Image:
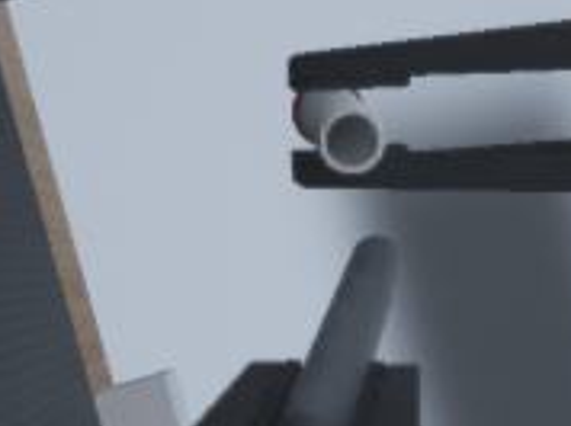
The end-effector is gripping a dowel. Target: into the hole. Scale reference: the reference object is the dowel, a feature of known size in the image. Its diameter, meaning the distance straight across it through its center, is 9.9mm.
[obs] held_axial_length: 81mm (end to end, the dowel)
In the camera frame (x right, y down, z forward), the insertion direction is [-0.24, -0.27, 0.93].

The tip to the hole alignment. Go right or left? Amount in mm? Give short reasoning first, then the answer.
Tip at (377, 257), hole at (352, 140)
Gap along the axis ≈ 6.0 mm
Pushed straight in, it lands at (372, 248)
Its miss has a component of 17.5 px right
Scale that way ≈ 5.09 px/mm
Offset = 17.5 / 5.09 = 3.4 mm
Answer: left, 3.4 mm
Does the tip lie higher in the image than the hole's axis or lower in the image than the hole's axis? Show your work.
Tip at (377, 257), hole at (352, 140)
Gap along the axis ≈ 6.0 mm
Pushed straight in, it lands at (372, 248)
Its miss has a component of 109.0 px down in the image
Scale that way ≈ 4.97 px/mm
Offset = 109.0 / 4.97 = 21.9 mm
Answer: lower
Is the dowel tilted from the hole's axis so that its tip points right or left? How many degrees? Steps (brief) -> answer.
Tip at (377, 257)
50 mm back along its center line: (341, 357)
If it were straight, that would be at (437, 354)
The difference has a component of 93.2 px left
At about 6.56 px/mm, that's 93.2 / 6.56 = 14.2 mm
Its rear end leans asin(14.2 / 50) = 16° that way, so its tip points right
Answer: right, 16°
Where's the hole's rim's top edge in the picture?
(351, 114)
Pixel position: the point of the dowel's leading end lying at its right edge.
(396, 257)
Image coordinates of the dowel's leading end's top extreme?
(377, 239)
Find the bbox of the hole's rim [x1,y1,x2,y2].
[325, 114, 378, 167]
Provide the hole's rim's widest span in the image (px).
54 px
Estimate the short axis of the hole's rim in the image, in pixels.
52 px
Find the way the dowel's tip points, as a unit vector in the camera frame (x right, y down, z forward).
[0.05, -0.28, 0.96]
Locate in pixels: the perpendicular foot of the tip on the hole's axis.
(357, 147)
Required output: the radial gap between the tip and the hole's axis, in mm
22.2 mm
